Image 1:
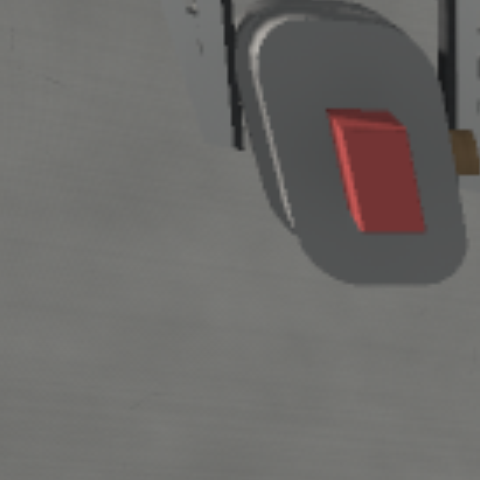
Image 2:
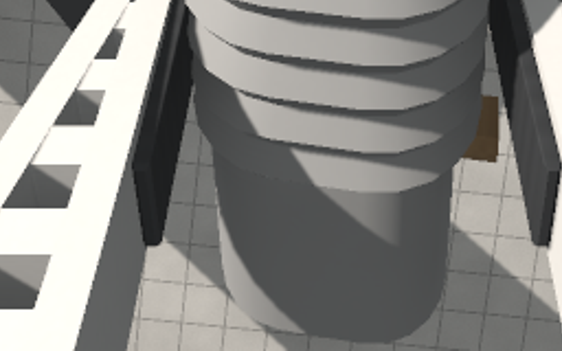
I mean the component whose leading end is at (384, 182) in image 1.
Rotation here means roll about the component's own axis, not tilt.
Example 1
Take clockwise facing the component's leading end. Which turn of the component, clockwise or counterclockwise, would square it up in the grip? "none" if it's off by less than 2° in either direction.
clockwise
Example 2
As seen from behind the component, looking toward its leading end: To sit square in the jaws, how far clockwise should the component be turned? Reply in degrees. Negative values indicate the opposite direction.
-9
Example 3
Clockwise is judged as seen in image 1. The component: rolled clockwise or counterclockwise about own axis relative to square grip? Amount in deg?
counterclockwise, 9°
